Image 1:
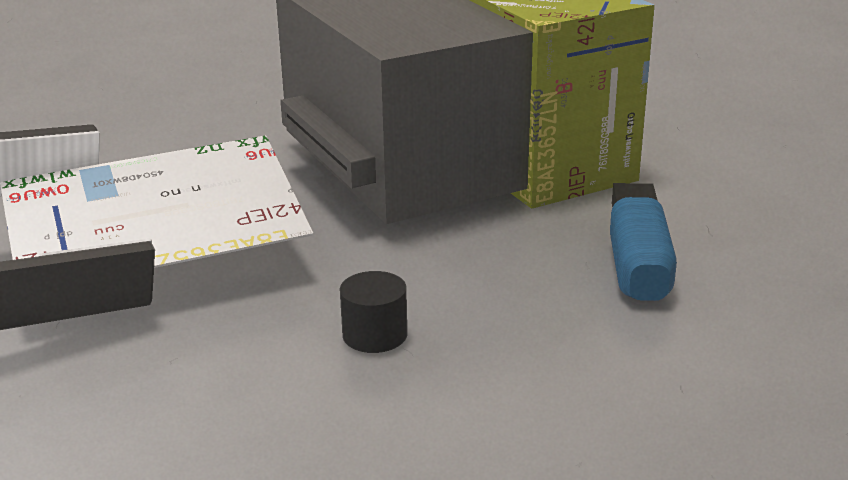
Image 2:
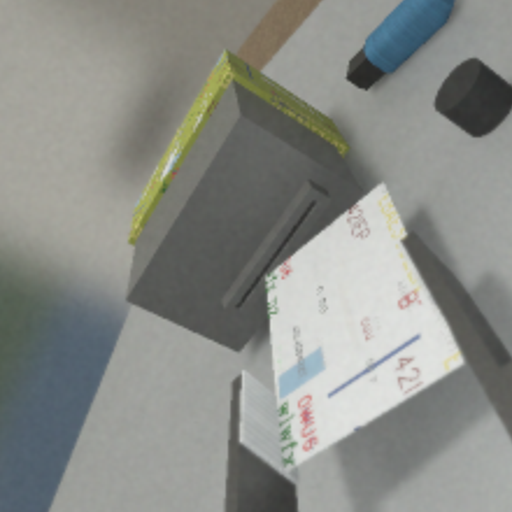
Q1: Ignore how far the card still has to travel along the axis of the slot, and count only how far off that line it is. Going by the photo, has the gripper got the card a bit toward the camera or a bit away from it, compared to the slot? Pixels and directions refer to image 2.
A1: A bit toward the camera, 14.6 mm.
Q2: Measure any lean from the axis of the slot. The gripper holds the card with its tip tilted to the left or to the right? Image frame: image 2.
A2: The tip is tilted to the right.
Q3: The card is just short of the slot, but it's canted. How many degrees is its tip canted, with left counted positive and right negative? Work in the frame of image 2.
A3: -4°
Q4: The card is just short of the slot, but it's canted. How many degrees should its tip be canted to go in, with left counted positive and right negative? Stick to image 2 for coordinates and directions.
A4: +4°
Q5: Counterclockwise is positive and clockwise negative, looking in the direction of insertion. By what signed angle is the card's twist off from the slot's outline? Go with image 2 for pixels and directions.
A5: -12°
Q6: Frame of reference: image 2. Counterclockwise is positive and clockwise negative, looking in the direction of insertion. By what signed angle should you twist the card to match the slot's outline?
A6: +12°
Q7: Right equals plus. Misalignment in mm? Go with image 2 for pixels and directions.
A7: 19.4 mm
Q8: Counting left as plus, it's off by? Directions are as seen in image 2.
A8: -19.4 mm
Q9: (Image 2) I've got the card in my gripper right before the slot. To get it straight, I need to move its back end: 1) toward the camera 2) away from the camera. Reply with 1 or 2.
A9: 1
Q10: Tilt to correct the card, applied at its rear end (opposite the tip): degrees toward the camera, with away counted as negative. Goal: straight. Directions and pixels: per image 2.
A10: 4°
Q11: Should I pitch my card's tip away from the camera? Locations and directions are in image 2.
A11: Yes.
